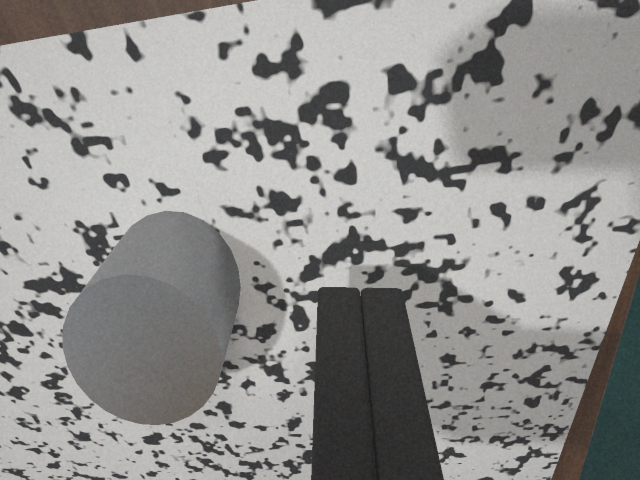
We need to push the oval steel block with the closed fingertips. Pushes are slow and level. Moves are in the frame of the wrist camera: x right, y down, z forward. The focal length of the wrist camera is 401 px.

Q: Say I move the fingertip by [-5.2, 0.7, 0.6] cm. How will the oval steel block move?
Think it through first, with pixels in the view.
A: The push goes from [358, 304] to [183, 325].
In the view, it goes mostly left.
The center of mass is at [161, 323]. Projected to the push's height, it's at [158, 328].
The push's line passes through the center of mass.
Pushing left, through the center of mass, slides it with almost no turn.
Answer: It slides along with almost no turn.
